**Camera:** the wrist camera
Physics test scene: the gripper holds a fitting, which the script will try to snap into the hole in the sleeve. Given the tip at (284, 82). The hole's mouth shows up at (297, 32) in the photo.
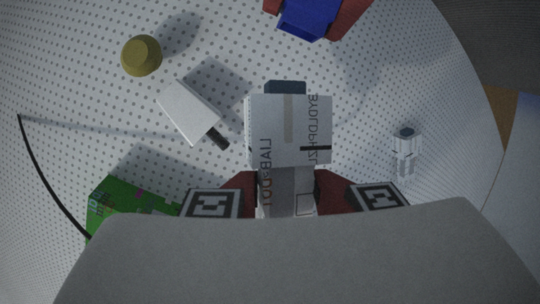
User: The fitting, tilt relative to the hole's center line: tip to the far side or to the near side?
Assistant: far side

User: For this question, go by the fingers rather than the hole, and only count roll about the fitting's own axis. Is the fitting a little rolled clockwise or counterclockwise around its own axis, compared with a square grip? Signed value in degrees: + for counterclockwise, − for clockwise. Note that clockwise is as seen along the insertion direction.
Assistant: -10

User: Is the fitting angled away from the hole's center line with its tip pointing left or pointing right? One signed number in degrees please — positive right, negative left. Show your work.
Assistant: Tip at (284, 82)
50 mm back along its center line: (284, 191)
If it were straight, that would be at (246, 181)
The difference has a component of 38.8 px right
At about 2.08 px/mm, that's 38.8 / 2.08 = 18.7 mm
Its back end leans asin(18.7 / 50) = 22° that way, so its tip points left
Answer: -22

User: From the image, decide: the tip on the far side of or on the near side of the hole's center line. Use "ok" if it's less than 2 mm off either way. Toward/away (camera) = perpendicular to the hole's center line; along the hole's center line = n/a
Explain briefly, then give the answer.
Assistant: Tip at (284, 82), hole at (297, 32)
Gap along the axis ≈ 25.6 mm
Pushed straight in, it lands at (304, 31)
Its miss has a component of 2.7 px to the near side
Scale that way ≈ 0.66 px/mm
Offset = 2.7 / 0.66 = 4.1 mm
Answer: near side

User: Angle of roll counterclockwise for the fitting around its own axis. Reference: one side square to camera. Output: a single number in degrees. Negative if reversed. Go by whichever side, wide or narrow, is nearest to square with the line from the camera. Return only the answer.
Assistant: -16
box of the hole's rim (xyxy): [278, 21, 318, 42]
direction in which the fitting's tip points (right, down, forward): [-0.01, -0.99, -0.16]
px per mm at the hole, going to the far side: 0.6
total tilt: 23°
